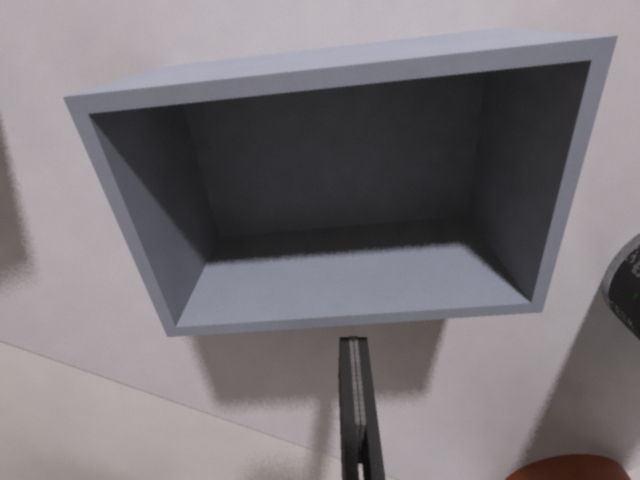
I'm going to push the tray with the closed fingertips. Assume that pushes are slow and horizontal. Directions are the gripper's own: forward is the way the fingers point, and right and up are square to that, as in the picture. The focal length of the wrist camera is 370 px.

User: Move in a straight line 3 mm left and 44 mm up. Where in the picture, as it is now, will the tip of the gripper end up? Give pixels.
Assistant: (347, 254)

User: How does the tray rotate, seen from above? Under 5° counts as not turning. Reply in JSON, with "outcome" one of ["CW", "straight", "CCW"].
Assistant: {"outcome": "straight"}

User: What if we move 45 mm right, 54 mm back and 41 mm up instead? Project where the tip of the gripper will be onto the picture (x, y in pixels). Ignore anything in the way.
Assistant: (625, 434)

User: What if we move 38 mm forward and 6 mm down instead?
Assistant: (346, 300)
